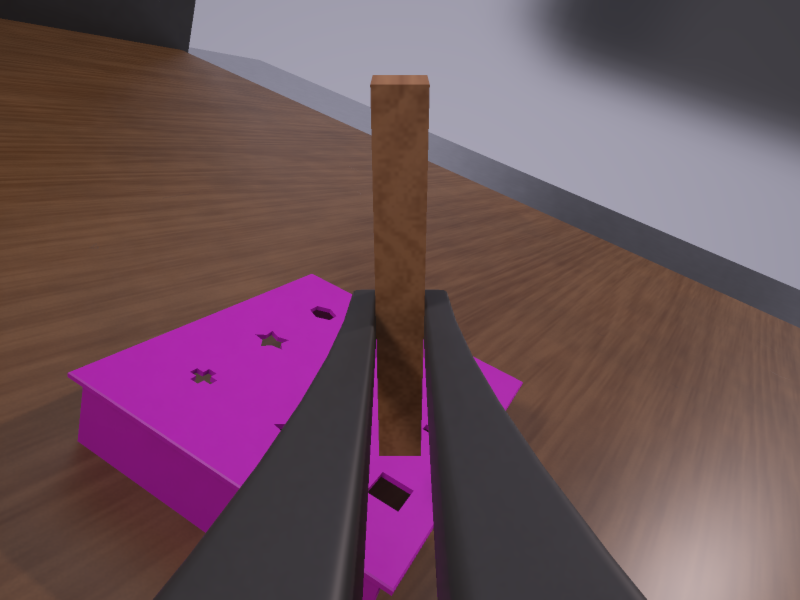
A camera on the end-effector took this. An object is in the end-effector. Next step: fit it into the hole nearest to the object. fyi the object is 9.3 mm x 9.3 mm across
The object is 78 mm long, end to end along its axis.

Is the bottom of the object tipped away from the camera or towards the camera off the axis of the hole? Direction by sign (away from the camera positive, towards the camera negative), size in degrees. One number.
9
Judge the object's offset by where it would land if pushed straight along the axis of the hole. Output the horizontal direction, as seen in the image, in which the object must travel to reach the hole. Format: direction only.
right
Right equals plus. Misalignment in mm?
-2.2 mm
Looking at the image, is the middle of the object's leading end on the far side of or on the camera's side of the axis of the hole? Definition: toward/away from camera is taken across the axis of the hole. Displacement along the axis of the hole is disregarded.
Camera's side
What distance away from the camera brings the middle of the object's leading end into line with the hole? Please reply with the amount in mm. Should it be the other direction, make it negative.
9.2
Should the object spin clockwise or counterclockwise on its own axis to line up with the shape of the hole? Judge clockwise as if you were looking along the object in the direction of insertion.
Clockwise
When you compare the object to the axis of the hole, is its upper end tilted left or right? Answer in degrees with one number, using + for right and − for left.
-16
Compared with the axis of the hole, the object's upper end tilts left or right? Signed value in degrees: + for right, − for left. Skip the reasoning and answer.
-16
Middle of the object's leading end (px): (400, 441)
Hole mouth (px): (390, 491)
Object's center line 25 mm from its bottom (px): (400, 350)
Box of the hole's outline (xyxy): [365, 471, 413, 511]
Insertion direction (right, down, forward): [-0.30, 0.86, 0.41]
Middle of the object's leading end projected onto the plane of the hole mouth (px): (372, 511)
